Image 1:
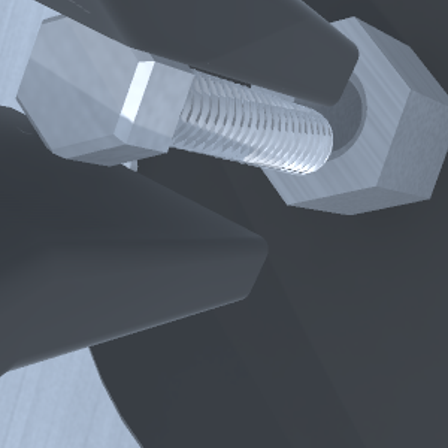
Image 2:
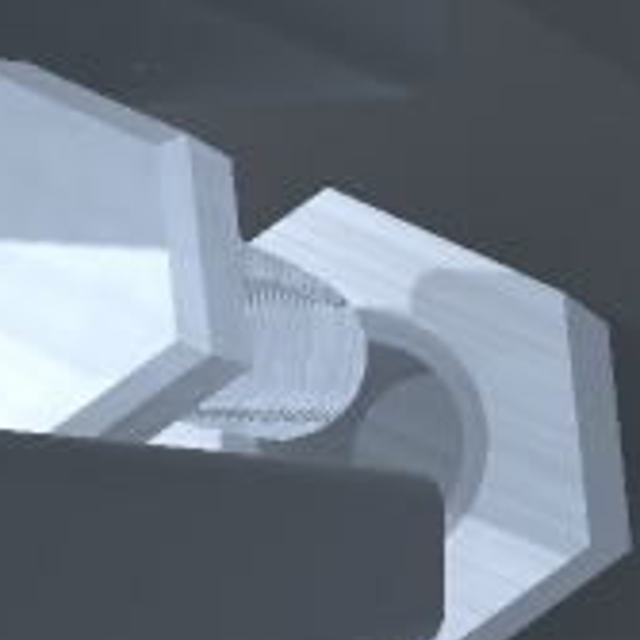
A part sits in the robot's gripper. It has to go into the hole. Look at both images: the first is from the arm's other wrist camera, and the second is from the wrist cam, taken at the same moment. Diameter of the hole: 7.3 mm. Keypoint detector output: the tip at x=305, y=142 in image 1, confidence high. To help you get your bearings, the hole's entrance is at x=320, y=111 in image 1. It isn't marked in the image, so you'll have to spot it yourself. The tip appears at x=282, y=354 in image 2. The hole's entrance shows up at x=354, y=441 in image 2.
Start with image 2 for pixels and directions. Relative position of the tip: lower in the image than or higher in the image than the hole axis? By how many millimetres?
3 mm higher
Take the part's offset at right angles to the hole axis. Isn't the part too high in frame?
Yes
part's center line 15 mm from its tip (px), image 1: x=193, y=111
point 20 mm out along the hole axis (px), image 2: x=184, y=403
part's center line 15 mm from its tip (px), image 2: x=143, y=308
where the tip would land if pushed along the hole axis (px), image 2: x=304, y=361
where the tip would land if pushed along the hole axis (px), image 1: x=322, y=147
